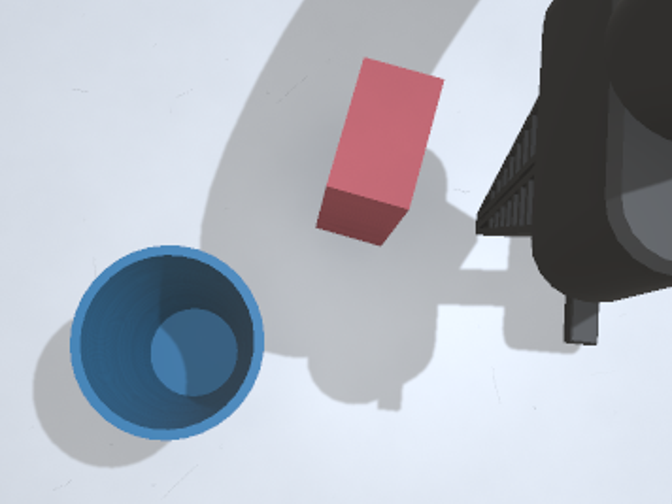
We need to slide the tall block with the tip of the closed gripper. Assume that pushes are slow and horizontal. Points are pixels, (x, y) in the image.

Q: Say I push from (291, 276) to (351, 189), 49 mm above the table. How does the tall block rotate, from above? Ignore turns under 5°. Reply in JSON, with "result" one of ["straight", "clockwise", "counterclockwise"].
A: {"result": "straight"}
